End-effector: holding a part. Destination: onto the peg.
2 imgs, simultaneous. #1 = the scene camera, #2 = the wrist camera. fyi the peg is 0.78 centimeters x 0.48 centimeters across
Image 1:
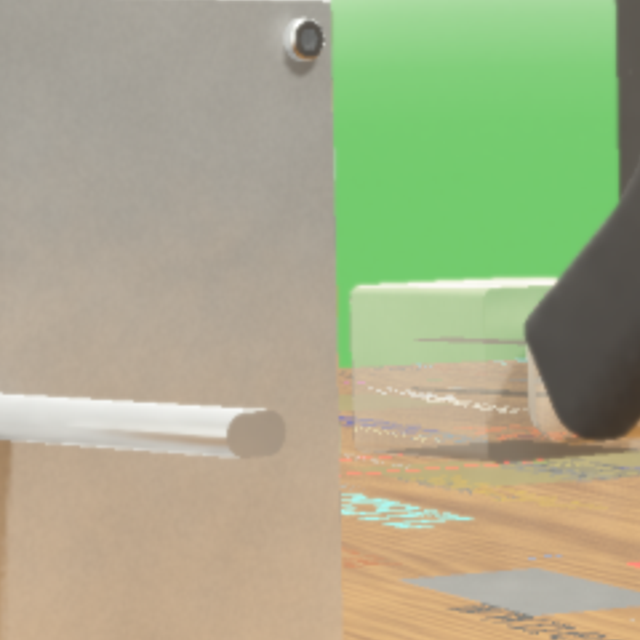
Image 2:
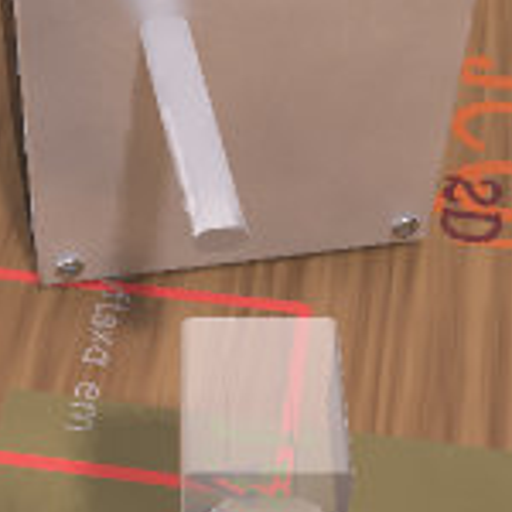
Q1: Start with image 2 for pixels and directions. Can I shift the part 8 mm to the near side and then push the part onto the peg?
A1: No. That move goes the wrong way. Swing the part's rear end 8.9° right and 2.9° to the far side, pivoting on its leading end. Move the part 8 mm to the far side. Then slide it straight on.
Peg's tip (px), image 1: (256, 434)
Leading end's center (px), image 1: (434, 363)
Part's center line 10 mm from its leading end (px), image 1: (491, 366)
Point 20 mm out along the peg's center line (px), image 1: (384, 443)
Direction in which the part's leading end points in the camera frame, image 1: [-0.63, 0.02, 0.78]
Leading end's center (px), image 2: (255, 360)
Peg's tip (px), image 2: (220, 240)
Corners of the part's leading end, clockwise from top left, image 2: (180, 316), (338, 316), (326, 400), (178, 400)
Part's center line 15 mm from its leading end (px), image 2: (261, 455)
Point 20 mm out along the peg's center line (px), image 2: (249, 345)
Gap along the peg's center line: 29 mm
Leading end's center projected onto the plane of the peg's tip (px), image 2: (211, 198)
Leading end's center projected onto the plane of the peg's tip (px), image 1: (242, 355)
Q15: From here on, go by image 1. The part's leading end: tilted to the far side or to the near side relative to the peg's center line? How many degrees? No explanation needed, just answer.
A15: 9.4° to the far side
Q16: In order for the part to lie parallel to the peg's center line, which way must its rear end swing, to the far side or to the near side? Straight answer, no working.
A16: Far side
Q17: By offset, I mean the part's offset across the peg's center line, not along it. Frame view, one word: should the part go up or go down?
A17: down
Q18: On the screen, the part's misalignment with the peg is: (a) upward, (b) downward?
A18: (a) upward
